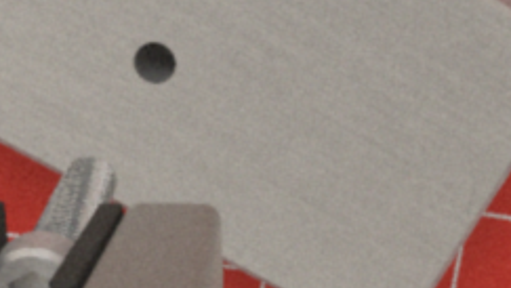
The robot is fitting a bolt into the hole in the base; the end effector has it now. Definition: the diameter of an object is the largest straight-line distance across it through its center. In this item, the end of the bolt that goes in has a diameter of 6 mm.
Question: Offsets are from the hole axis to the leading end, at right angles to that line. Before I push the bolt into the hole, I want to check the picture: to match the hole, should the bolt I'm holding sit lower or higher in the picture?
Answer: lower

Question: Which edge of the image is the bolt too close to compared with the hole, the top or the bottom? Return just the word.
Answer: top

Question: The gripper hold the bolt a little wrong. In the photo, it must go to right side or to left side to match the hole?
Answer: Left side

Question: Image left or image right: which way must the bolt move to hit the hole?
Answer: Image left

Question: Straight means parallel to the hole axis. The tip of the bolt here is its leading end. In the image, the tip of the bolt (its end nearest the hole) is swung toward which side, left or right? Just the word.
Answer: left

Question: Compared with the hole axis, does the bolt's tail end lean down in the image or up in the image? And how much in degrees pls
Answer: 1 degree down

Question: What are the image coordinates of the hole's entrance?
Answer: (154, 62)

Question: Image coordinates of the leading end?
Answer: (91, 178)

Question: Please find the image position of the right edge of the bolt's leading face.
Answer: (116, 178)

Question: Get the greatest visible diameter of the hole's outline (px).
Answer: 44

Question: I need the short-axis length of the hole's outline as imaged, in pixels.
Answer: 41

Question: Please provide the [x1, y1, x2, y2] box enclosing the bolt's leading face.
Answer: [65, 154, 116, 202]

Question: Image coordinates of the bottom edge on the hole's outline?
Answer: (156, 83)

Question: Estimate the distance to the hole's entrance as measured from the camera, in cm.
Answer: 21.6 cm

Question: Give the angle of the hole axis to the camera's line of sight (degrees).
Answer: 16

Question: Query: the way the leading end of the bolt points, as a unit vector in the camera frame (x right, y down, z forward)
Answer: [-0.05, -0.39, 0.92]

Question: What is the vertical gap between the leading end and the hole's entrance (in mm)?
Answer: 59.8

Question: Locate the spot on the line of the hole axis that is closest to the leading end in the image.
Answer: (77, 184)
